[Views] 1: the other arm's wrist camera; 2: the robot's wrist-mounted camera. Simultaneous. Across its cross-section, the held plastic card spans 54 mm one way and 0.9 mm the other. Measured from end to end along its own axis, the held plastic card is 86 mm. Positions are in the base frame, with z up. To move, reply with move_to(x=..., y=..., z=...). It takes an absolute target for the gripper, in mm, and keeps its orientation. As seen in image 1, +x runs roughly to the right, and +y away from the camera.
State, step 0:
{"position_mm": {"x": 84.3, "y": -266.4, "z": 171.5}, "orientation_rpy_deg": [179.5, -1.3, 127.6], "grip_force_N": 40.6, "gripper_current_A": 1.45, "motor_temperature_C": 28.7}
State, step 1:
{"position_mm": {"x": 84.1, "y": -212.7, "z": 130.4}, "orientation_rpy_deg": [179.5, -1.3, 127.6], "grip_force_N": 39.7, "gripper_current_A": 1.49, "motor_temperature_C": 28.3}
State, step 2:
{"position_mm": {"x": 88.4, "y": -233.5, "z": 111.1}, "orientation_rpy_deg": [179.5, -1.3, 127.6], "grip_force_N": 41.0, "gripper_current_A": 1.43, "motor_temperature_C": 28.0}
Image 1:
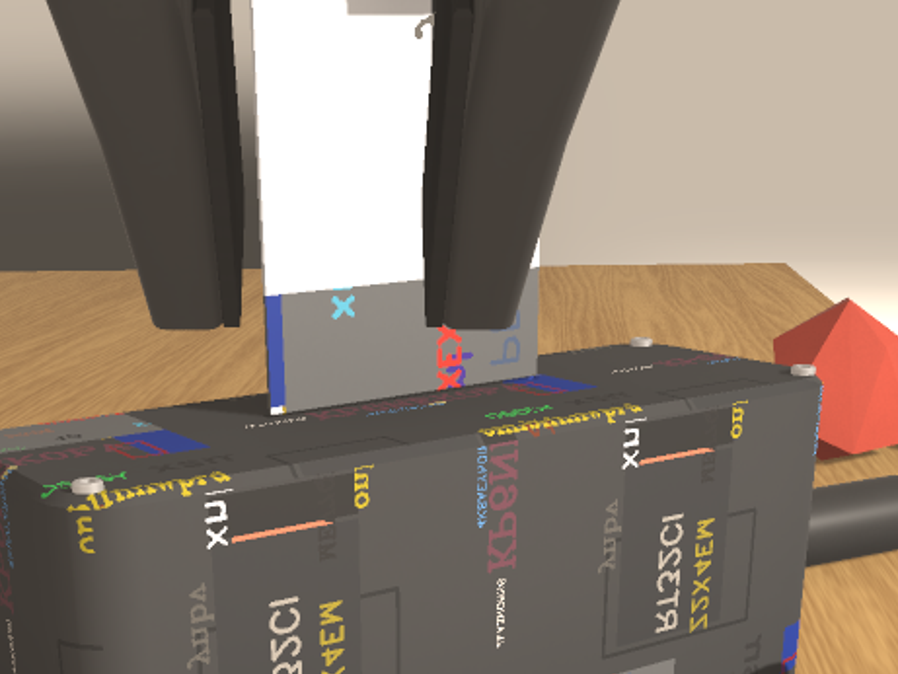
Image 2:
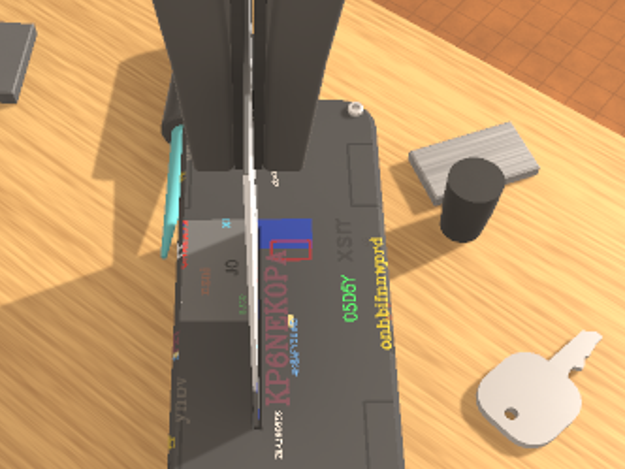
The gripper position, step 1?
{"x": 84.1, "y": -212.7, "z": 130.4}

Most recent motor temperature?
28.0 C

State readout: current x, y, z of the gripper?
{"x": 88.4, "y": -233.5, "z": 111.1}
